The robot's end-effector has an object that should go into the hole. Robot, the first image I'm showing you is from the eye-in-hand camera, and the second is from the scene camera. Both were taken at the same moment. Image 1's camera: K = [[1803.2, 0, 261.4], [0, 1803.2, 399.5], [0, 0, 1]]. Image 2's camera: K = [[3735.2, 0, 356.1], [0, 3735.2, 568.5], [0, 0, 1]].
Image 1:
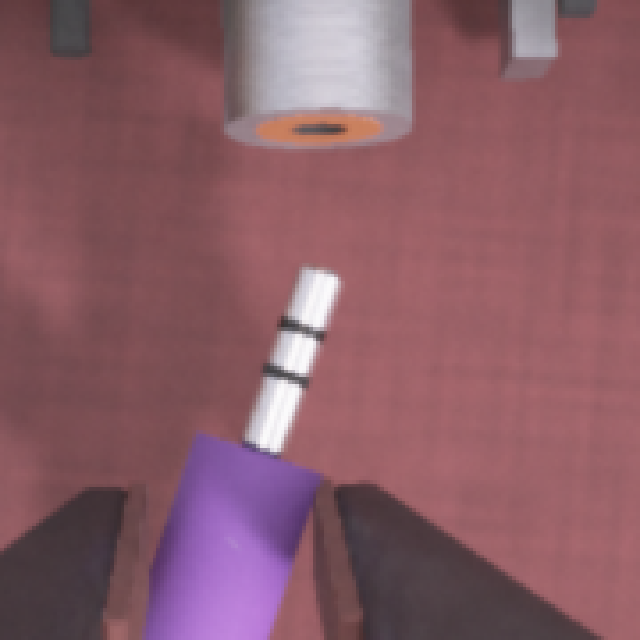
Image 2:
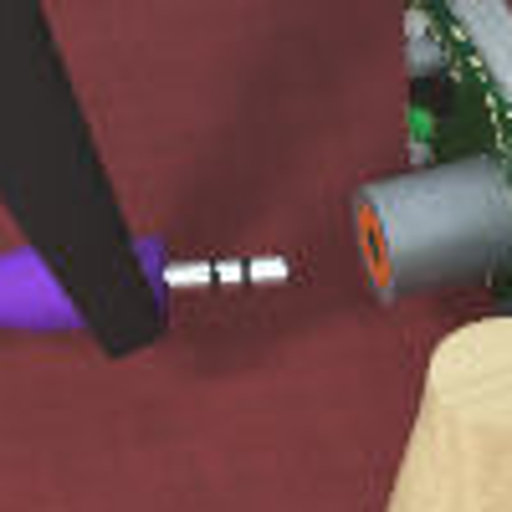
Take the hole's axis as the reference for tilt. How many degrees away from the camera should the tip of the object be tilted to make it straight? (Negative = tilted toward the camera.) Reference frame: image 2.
17°
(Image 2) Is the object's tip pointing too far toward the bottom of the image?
Yes
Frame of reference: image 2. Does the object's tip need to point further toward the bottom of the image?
No
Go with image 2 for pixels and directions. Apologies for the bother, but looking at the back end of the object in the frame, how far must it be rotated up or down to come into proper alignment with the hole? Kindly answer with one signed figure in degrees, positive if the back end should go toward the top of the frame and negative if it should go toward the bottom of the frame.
-11°
